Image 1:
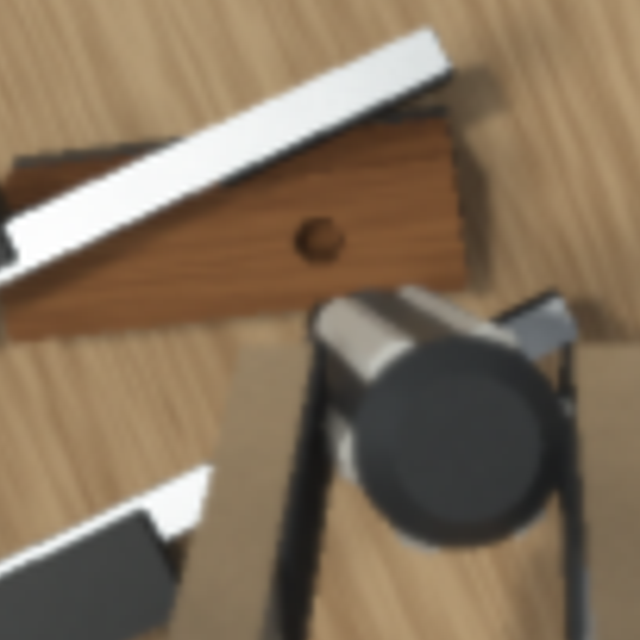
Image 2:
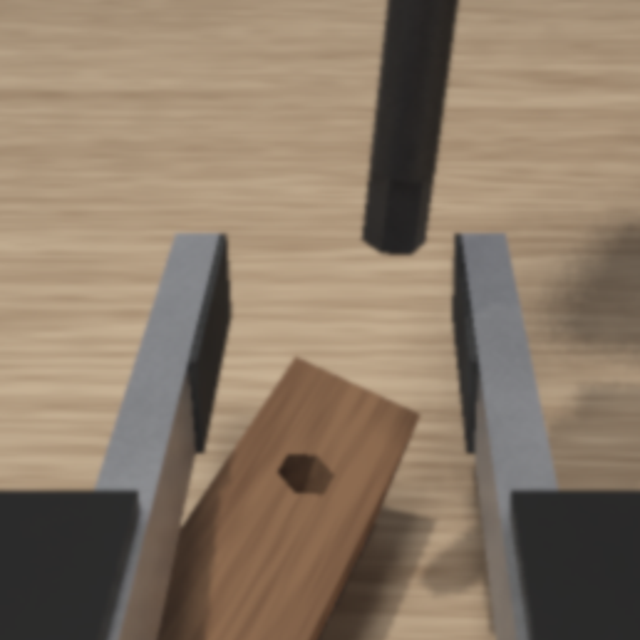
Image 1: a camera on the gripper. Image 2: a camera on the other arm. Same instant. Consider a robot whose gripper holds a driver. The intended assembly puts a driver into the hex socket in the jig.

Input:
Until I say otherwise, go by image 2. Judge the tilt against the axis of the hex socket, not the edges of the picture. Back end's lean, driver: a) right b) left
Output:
b
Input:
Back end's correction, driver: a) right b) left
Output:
a
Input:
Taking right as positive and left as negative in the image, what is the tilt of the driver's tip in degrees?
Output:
12°
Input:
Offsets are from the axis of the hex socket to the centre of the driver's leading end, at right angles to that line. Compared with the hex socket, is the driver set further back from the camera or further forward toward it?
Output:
Further back
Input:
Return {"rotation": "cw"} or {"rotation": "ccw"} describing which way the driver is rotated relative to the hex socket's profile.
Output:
{"rotation": "cw"}
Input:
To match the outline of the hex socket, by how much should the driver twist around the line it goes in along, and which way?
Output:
Anticlockwise, 6°.
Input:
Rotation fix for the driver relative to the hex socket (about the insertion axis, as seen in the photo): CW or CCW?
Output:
CCW
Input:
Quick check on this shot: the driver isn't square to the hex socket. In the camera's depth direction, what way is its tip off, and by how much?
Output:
Toward the camera, 10°
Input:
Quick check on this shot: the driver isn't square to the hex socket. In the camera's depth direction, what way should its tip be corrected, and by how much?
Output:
Away from the camera, 10°
